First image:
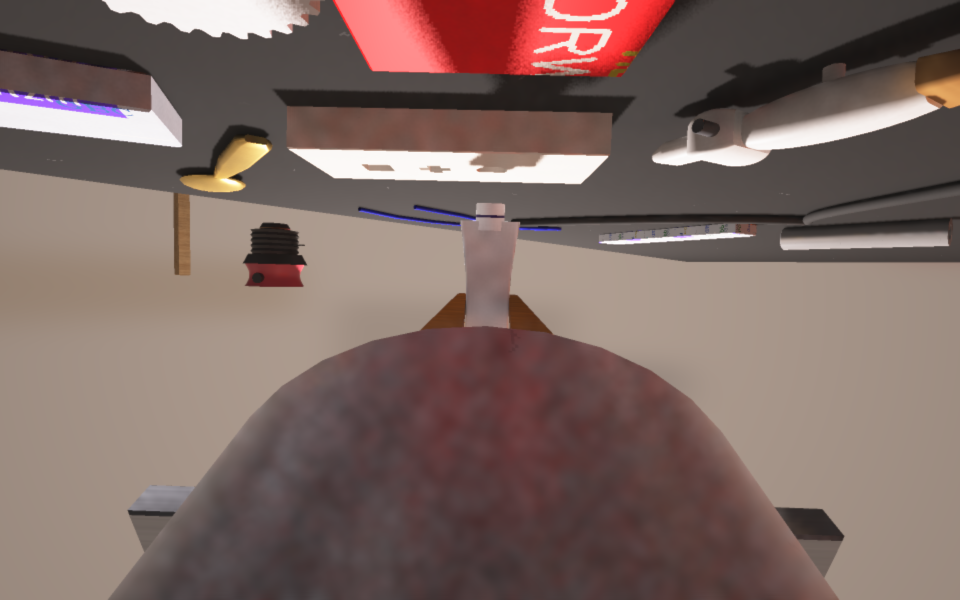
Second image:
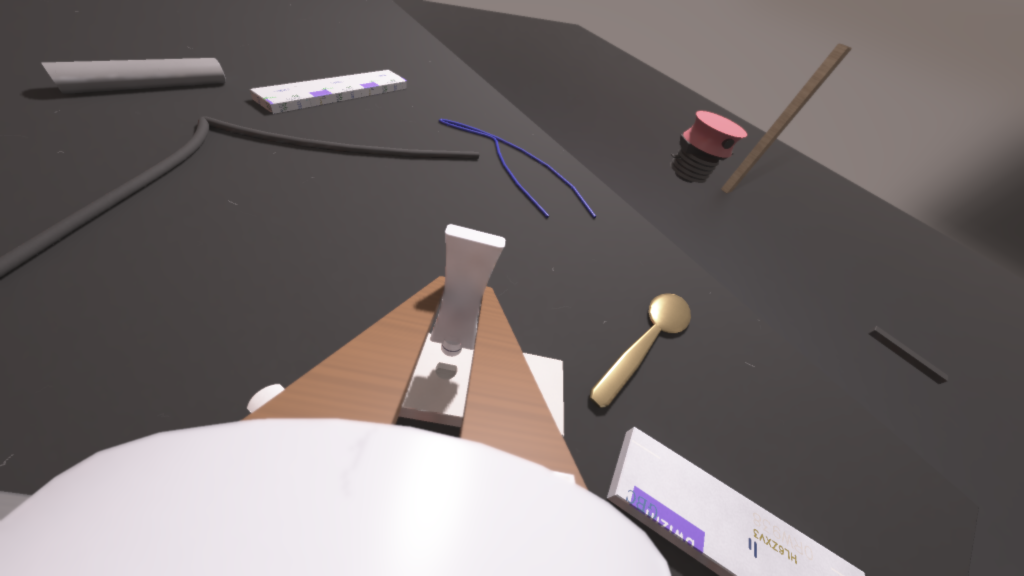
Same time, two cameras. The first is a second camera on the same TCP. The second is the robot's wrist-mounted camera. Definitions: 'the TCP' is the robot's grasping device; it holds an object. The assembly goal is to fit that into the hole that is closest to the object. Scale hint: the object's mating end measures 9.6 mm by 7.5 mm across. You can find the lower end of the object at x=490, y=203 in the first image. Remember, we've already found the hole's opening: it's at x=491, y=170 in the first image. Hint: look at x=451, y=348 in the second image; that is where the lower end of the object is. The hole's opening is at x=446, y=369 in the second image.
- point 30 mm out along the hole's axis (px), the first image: x=489, y=264
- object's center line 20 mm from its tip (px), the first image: x=488, y=263
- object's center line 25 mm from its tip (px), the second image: x=459, y=311
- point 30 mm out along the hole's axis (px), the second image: x=453, y=334
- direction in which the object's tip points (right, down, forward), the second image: [-0.25, 0.72, 0.64]
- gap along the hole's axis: 9.6 mm
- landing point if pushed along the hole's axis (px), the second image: x=449, y=358
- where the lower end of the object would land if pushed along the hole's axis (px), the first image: x=491, y=174
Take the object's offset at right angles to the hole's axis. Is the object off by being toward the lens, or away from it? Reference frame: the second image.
Away from the lens, 5.7 mm.
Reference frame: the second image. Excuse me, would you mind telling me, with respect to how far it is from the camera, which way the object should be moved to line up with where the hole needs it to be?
Nearer the camera
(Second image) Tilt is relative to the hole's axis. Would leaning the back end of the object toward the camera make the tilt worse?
No
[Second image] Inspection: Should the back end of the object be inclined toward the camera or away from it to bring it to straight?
The back end should be inclined 7.1° toward the camera.
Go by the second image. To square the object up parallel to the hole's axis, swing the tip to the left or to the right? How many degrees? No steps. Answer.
right, 0.6°
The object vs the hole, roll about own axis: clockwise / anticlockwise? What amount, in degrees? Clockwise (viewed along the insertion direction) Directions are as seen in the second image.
clockwise, 0.1°
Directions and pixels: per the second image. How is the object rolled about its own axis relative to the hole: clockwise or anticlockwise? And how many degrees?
clockwise, 0.1°
